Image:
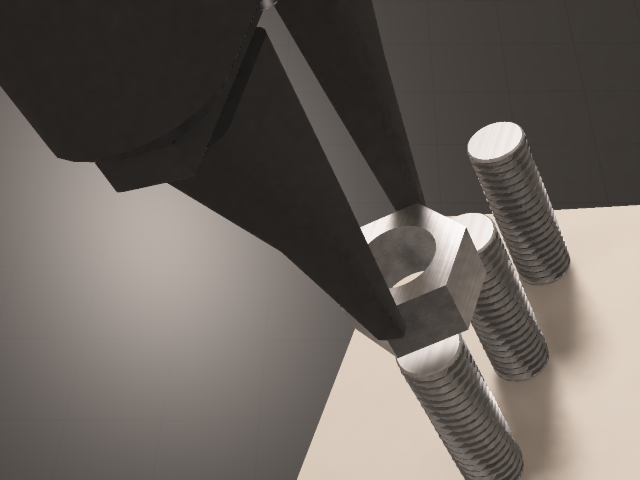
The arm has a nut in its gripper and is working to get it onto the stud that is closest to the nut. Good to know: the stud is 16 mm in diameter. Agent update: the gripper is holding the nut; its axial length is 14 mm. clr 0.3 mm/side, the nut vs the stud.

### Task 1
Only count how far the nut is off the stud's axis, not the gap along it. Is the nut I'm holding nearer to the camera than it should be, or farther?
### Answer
It's nearer than it should be.
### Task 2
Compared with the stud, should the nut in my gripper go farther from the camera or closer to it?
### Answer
It should go farther from the camera.
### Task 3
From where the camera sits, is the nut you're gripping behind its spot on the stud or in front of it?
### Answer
In front
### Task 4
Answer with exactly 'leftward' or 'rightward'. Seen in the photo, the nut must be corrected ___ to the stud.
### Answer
leftward
